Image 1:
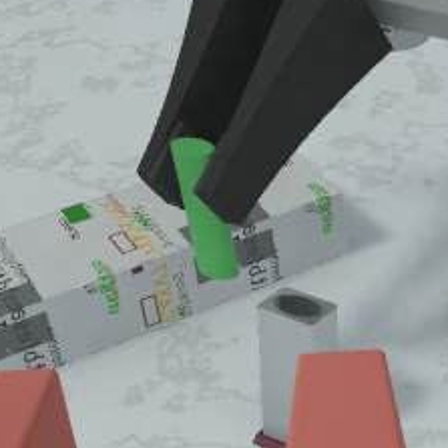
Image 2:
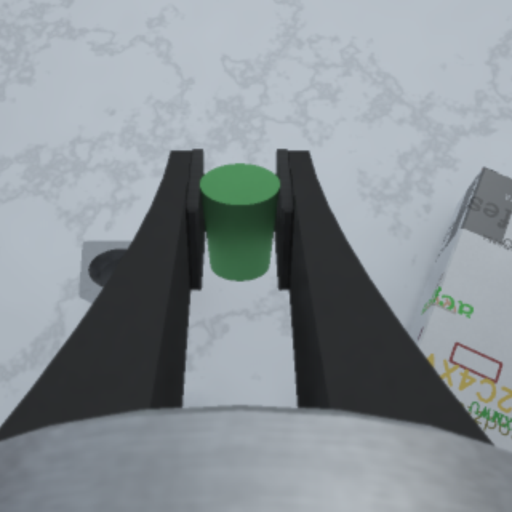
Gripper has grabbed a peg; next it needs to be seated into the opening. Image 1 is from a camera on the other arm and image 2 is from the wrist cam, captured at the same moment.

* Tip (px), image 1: (218, 270)
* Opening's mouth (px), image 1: (297, 305)
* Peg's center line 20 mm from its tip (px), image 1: (204, 205)
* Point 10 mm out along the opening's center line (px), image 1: (297, 271)
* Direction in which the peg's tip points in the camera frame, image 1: [0.02, 0.77, 0.64]
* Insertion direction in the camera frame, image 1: [-0.07, 0.84, 0.54]
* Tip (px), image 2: (239, 264)
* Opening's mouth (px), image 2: (121, 269)
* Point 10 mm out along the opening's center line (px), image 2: (111, 260)
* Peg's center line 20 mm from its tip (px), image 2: (239, 226)
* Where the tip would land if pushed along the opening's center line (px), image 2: (240, 266)
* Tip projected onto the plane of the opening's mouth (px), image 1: (219, 278)
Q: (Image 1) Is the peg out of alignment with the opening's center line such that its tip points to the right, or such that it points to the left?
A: Right
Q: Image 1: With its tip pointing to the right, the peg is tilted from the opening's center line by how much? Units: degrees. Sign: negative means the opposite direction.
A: 7
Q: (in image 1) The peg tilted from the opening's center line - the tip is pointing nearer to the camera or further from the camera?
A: Further
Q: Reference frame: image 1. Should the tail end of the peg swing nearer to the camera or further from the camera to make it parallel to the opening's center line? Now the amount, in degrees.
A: 6° further
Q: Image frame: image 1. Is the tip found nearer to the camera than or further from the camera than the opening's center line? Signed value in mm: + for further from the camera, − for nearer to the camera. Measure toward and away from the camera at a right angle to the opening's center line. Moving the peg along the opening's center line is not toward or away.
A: 14.7
